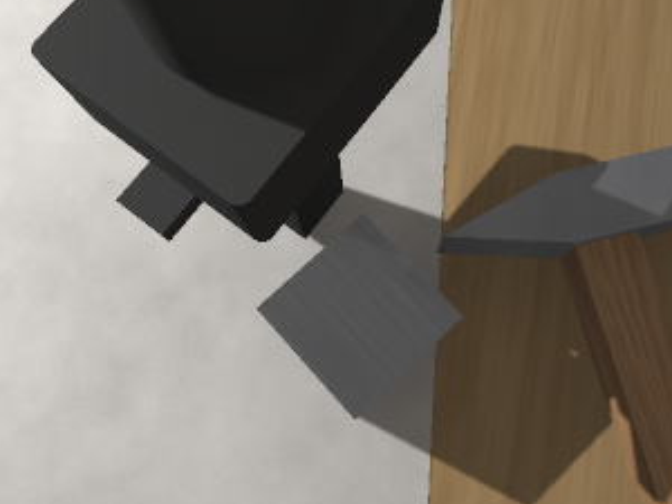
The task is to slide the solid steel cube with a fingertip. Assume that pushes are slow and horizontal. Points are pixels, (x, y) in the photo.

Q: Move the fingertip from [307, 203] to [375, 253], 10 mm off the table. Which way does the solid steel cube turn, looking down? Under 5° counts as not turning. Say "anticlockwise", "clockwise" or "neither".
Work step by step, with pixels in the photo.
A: In the photo, it goes mostly right.
The center of mass is at [359, 321]. Projected to the push's height, it's at [360, 325].
The push's line passes above the center of mass.
Pushing right, above the center of mass, turns it clockwise.
Answer: clockwise
